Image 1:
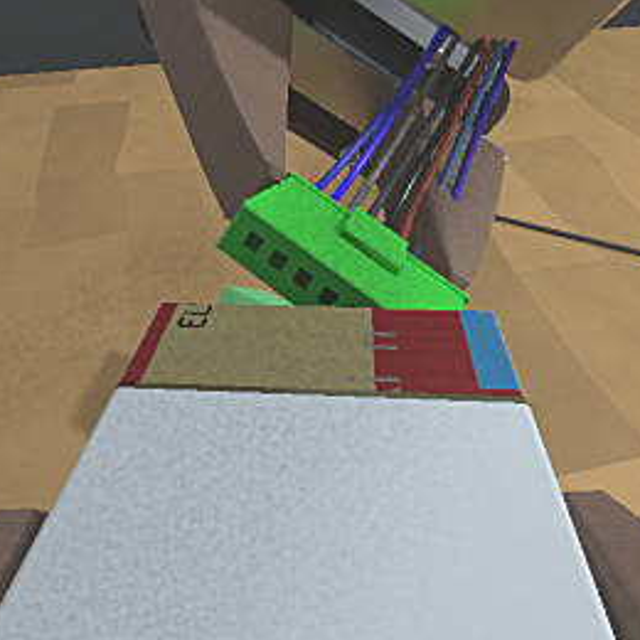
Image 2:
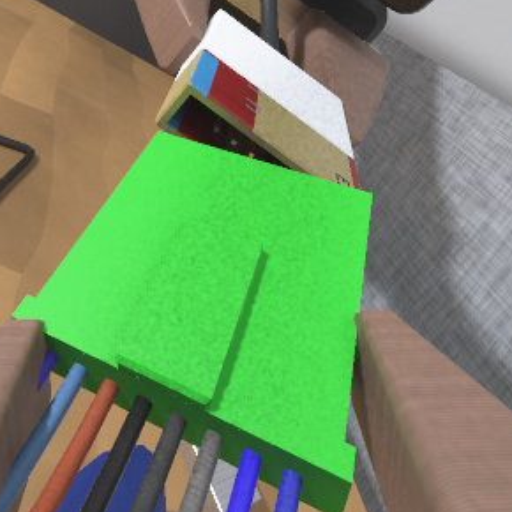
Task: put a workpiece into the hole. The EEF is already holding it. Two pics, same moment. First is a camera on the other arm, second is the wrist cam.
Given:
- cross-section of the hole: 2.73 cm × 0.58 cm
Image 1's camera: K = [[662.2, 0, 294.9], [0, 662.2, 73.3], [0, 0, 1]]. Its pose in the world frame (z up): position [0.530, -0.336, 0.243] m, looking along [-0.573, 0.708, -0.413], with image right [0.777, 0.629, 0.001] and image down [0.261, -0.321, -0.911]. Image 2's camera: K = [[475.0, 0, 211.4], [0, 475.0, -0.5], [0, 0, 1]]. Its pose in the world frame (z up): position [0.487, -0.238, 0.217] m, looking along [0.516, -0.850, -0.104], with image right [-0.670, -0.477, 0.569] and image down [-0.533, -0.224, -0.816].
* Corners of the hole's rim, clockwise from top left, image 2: (190, 94), (352, 214), (324, 239), (166, 123)

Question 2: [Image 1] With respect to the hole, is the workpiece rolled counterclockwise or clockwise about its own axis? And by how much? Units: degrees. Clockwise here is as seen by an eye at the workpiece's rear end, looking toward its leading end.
33° counterclockwise

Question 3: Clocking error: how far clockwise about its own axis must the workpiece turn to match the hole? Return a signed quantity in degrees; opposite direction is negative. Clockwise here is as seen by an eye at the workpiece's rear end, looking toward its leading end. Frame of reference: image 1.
33
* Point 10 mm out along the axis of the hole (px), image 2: (254, 223)
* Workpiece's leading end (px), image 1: (340, 307)

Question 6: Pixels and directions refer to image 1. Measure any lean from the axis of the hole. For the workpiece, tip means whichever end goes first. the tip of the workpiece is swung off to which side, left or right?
left

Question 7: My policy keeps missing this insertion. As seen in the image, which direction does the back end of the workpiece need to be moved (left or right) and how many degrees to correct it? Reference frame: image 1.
Left, 7 degrees
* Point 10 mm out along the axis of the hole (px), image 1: (328, 290)
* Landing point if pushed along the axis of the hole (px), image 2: (258, 155)
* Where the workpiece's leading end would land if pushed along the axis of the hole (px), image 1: (339, 332)
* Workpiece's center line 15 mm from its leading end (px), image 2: (212, 282)
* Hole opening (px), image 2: (259, 168)
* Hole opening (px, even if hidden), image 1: (324, 347)

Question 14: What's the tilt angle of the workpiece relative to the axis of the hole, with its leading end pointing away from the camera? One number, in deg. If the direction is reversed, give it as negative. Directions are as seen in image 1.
-14

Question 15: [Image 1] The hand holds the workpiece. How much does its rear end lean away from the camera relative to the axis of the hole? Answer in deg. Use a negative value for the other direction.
14

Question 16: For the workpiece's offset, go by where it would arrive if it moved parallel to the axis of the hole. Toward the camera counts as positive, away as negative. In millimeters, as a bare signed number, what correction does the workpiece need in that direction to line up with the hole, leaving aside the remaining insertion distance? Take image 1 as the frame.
-1.7

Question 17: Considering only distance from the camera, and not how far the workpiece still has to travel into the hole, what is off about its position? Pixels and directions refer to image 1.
It is too close to the camera
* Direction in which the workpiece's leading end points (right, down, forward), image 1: [-0.19, -0.05, -0.98]
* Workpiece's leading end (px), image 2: (256, 174)
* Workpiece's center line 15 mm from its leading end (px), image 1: (356, 269)
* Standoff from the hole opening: 4.2 mm

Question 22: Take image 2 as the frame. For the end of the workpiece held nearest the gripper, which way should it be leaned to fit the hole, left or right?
right

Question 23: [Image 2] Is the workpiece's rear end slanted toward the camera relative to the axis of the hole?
No
